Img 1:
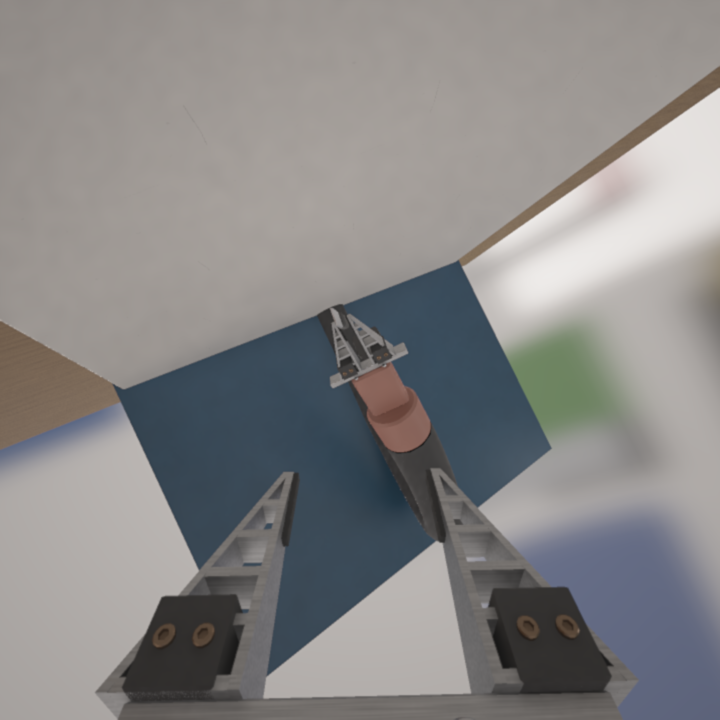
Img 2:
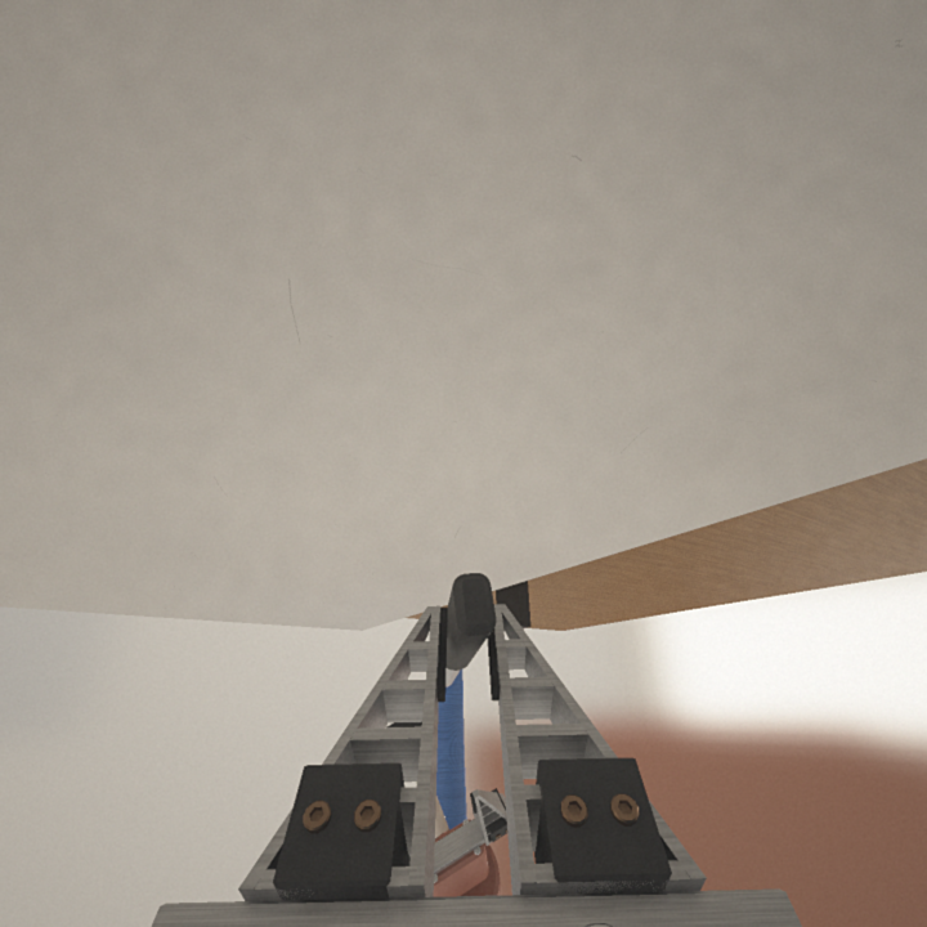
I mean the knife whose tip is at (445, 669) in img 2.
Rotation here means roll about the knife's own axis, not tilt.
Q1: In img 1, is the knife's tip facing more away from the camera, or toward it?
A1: Toward

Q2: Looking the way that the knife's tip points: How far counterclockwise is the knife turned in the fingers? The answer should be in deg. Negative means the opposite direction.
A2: 6.0

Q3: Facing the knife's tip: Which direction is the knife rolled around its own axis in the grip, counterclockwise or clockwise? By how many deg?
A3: 6.0° clockwise

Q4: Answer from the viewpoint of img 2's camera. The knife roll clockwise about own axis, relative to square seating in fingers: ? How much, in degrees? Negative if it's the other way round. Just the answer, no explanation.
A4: -6.0
